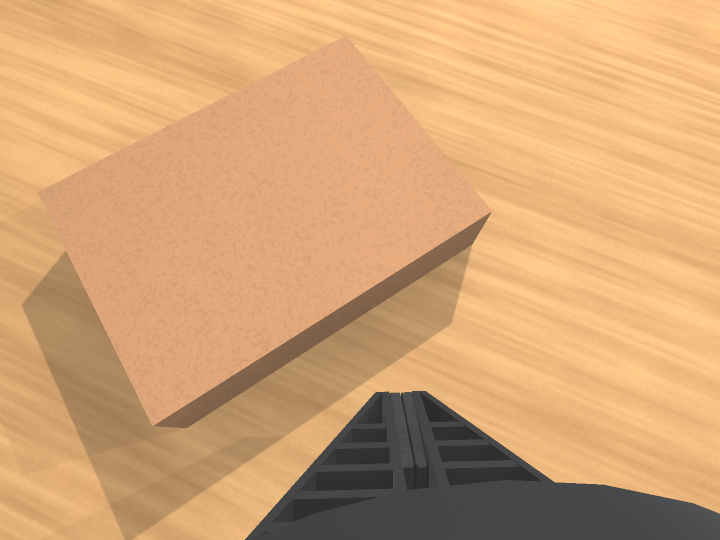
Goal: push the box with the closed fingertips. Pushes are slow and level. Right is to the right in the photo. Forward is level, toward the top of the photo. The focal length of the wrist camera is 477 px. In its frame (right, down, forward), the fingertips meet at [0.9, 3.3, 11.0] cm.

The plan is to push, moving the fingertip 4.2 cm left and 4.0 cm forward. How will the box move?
It slides, and turns clockwise by about 25° (seen from above).

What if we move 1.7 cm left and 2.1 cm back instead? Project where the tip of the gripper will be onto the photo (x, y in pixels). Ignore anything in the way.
[322, 519]

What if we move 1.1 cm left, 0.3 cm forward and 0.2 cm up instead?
[351, 402]
